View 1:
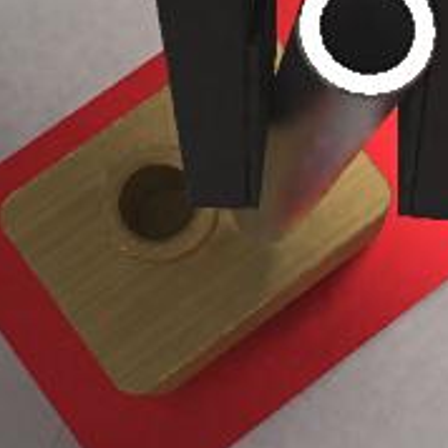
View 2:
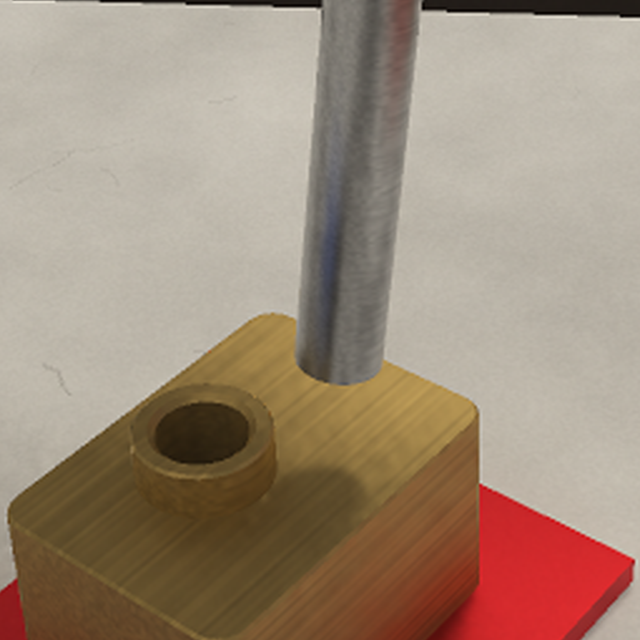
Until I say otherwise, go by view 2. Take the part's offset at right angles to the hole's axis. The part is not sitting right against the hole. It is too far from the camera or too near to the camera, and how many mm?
Too far from the camera, by 0.9 mm.
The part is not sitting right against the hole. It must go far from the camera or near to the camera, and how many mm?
Near to the camera, by 0.9 mm.
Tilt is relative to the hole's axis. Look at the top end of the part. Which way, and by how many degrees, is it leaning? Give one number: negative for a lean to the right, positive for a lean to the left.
-7°
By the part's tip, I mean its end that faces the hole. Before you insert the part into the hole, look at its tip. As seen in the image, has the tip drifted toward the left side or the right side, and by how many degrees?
The left side, 7 degrees
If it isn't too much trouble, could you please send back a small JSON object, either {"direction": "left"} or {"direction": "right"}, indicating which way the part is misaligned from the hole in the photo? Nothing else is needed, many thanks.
{"direction": "right"}
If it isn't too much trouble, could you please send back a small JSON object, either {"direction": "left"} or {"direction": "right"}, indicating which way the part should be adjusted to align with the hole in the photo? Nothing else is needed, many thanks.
{"direction": "left"}
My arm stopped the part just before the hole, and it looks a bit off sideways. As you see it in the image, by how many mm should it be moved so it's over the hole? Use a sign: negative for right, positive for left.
+17.6 mm
